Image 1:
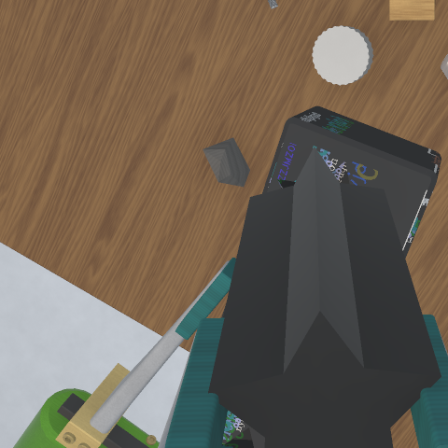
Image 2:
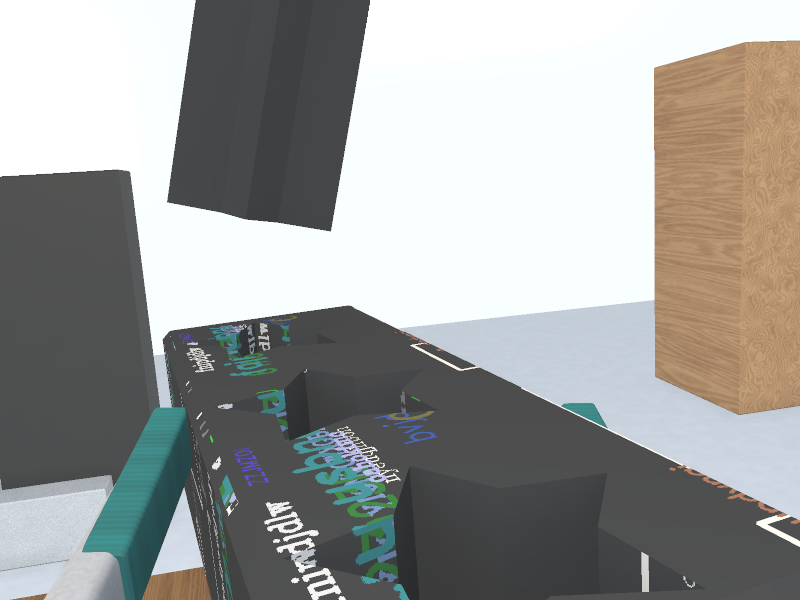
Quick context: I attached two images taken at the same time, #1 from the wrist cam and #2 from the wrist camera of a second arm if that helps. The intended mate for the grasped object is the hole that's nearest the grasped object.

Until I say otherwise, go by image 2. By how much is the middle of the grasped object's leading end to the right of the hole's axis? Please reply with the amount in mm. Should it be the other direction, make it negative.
-1
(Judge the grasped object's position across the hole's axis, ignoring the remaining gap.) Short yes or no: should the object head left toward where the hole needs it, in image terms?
No
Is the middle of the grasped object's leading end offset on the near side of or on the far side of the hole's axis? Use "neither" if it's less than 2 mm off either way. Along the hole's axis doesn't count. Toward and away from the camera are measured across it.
Far side
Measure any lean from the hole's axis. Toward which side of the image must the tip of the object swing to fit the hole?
Right
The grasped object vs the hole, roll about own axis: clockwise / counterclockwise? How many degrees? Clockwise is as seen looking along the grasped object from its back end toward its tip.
Counterclockwise, 22°
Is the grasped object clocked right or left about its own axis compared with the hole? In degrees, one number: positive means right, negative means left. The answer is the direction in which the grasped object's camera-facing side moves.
22
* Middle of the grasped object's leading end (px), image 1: [318, 213]
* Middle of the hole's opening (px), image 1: [325, 217]
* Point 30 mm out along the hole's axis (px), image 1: [305, 242]
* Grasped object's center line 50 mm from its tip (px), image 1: [321, 292]
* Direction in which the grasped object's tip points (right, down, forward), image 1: [-0.07, -0.37, 0.93]
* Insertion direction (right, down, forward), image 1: [0.16, -0.24, 0.96]
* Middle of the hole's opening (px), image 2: [269, 337]
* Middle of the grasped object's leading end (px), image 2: [252, 216]
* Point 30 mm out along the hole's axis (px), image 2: [256, 217]
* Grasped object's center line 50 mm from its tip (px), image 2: [283, 18]
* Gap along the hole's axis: 30 mm
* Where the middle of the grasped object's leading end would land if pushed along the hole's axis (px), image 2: [264, 329]
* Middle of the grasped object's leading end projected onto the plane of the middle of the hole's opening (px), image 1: [336, 191]
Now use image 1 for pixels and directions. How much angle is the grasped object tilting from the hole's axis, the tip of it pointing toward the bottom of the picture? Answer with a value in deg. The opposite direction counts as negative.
-7
